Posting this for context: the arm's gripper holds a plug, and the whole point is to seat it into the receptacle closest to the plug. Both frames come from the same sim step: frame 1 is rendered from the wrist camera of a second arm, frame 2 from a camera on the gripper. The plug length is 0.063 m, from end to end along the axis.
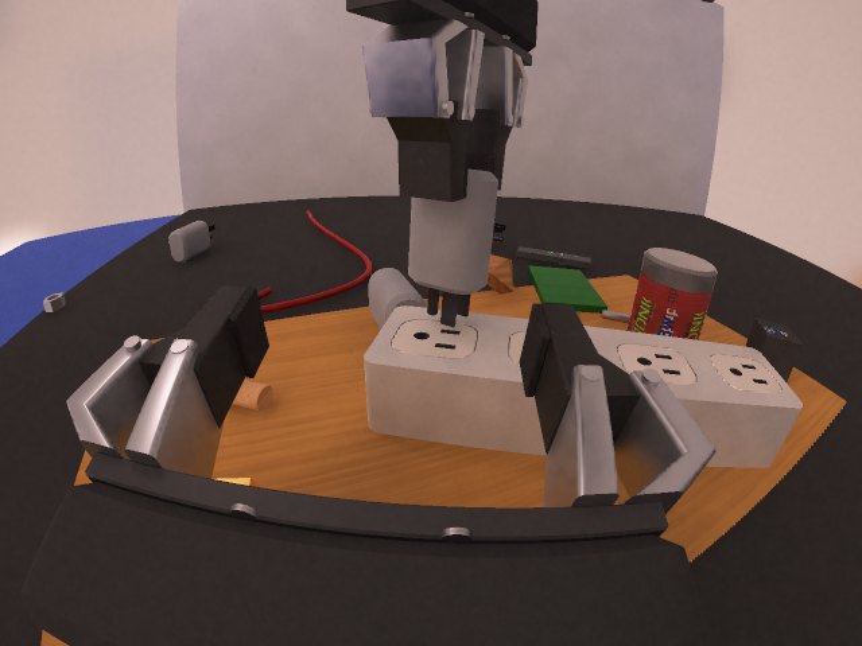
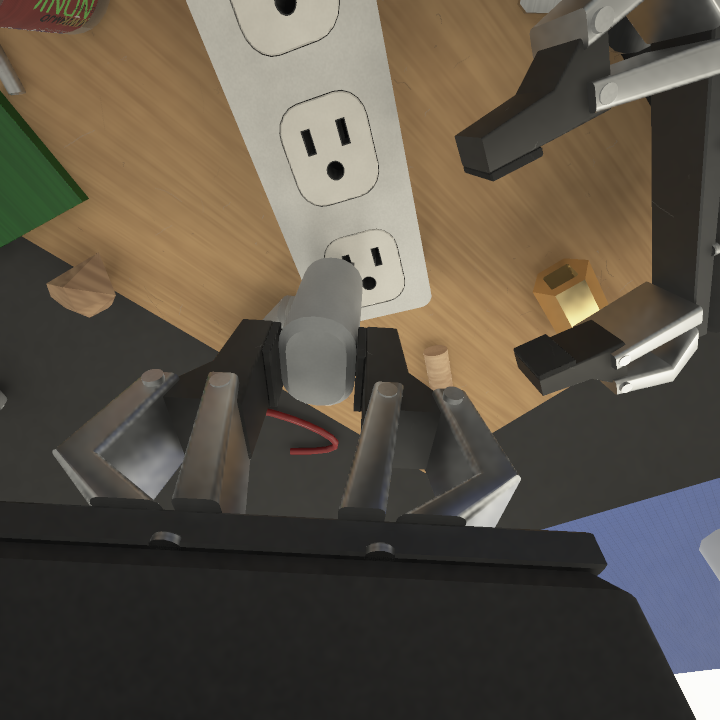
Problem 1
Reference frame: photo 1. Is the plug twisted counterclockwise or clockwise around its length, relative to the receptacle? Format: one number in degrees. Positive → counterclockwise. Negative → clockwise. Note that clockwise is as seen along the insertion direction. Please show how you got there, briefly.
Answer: Across its tip, its midline runs from [427, 312] to [461, 322]
Matched to the receptacle, that would run from [425, 314] to [462, 319]
So it's rolled about 19° clockwise
Final answer: -19
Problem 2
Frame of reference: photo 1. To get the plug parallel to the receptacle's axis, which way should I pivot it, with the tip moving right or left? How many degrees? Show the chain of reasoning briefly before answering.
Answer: Tip at [444, 317]
30 mm back along its center line: [449, 250]
If it were straight, that would be at [447, 250]
The difference has a component of 2.1 px right
At about 2.47 px/mm, that's 2.1 / 2.47 = 0.9 mm
Its rear end leans asin(0.9 / 30) = 2° that way, so its tip points left
Final answer: 2° right
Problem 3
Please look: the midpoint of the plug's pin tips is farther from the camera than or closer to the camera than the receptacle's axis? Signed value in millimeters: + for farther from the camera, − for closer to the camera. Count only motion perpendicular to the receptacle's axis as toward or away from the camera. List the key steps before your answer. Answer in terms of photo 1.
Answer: Photo 1: tip at [444, 317], receptacle at [435, 337]
Photo 2: tip at [337, 279], receptacle at [365, 271]
Let g be the gap along the axis, d the offset away from photo 1's camera, and s the offset to the right in photo 1
s ≈ 3.2 mm
In photo 1 it looks 8.9 mm out along the axis: 0.88 g + 0.47 d = 8.9
In photo 2 it looks -11.9 mm across the axis (right is positive): -0.9 d - 0.44 s = -11.9
Solving: g = 3.9 mm, d = 11.7 mm
Final answer: 11.7
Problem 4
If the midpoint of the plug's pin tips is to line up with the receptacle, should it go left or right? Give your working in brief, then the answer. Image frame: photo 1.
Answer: Tip at [444, 317], receptacle at [435, 337]
Gap along the axis ≈ 3.8 mm
Pushed straight in, it lands at [443, 325]
Its miss has a component of 7.6 px right
Scale that way ≈ 2.36 px/mm
Offset = 7.6 / 2.36 = 3.2 mm
Final answer: left
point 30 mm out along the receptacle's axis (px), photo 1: [438, 267]
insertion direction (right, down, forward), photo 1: [-0.04, 0.89, 0.46]
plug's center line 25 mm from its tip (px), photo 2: [330, 307]
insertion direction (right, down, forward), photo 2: [0.02, -0.62, 0.78]
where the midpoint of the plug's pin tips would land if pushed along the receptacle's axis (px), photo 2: [337, 275]
